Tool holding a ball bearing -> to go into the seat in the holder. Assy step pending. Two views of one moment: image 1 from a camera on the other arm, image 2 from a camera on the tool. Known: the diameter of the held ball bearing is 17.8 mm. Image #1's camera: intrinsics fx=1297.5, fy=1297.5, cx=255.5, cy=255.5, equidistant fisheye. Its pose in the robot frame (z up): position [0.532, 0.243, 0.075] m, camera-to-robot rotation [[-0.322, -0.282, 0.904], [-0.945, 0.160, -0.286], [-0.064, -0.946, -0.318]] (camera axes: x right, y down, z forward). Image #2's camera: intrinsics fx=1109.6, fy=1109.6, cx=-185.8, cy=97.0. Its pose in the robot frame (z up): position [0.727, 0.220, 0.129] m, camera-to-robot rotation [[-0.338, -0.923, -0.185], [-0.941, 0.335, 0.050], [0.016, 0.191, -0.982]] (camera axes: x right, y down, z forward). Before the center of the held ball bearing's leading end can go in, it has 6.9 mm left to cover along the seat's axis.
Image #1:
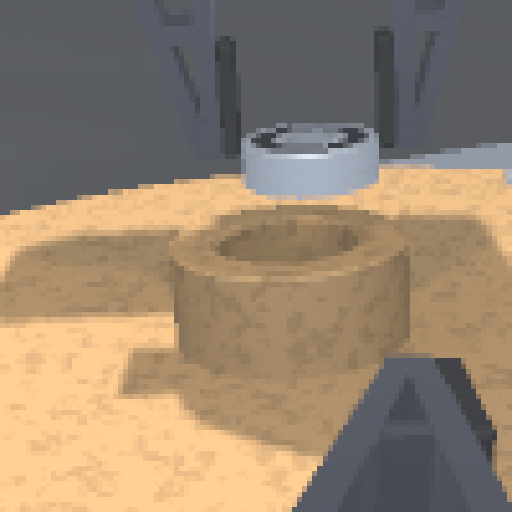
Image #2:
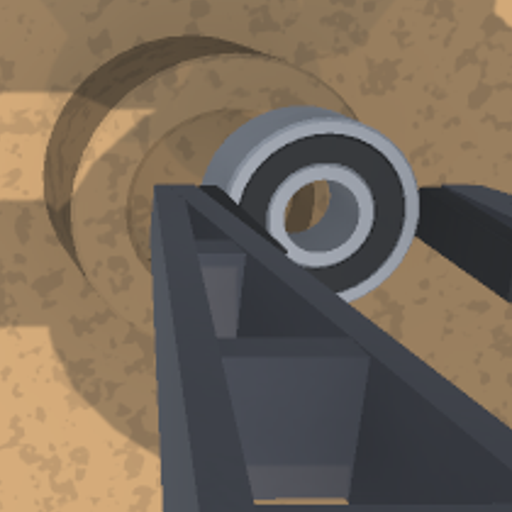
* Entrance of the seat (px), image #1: [288, 238]
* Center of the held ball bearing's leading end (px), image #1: [311, 179]
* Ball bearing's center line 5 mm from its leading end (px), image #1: [309, 141]
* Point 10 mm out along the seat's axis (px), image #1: [283, 163]
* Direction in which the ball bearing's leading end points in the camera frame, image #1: [0.06, 0.95, 0.32]
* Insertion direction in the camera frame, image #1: [0.06, 0.95, 0.32]
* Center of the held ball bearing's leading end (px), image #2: [293, 198]
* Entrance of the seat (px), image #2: [226, 207]
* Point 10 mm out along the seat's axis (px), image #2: [267, 238]
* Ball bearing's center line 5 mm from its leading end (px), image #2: [318, 214]
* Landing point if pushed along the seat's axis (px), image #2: [263, 179]
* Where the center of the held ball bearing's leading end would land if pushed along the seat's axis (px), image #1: [314, 230]

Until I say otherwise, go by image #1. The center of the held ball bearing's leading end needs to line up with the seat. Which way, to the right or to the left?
Left

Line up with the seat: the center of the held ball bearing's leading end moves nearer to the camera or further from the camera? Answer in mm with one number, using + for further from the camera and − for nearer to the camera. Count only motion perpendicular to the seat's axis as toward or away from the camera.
-2.8

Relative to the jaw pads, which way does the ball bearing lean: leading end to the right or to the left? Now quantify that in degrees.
Can't tell exactly from this view: somewhere between 22° left and 7° right. A closer look or another angle would help.

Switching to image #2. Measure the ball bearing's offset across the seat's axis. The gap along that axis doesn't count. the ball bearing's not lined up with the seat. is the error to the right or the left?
to the right

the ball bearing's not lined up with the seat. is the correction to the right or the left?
to the left

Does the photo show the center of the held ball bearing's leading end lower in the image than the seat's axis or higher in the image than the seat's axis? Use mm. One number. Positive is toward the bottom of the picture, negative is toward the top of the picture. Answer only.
-2.8

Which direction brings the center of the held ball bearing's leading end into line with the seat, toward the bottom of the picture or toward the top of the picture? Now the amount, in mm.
2.8 mm down
